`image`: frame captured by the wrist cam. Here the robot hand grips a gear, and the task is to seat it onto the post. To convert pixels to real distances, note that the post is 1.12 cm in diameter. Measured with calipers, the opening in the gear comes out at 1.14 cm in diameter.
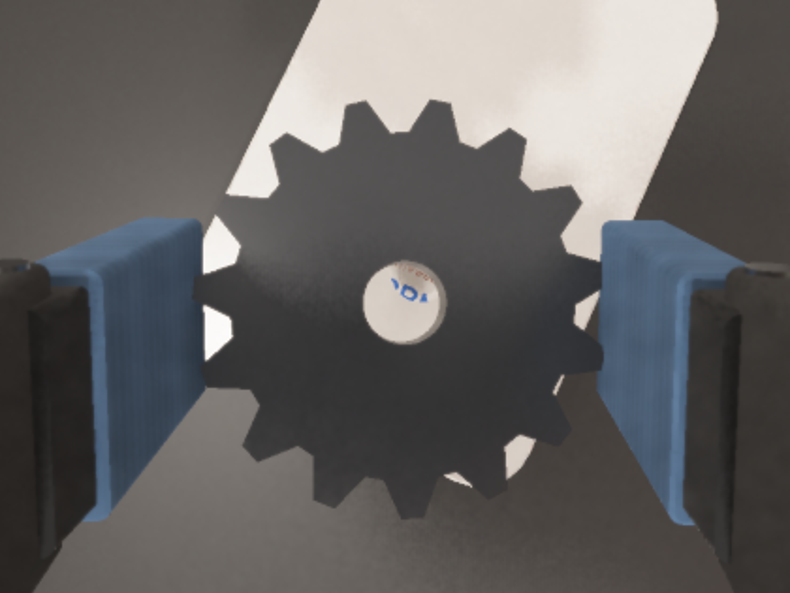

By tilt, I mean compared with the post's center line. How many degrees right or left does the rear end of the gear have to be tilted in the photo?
5° left.
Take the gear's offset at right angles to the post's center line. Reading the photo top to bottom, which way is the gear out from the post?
Toward the bottom
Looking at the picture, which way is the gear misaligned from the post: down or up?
Down
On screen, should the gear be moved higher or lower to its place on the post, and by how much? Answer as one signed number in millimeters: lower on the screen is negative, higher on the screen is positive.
+5.4 mm
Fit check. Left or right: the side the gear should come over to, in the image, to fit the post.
Right
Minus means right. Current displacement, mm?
2.7 mm
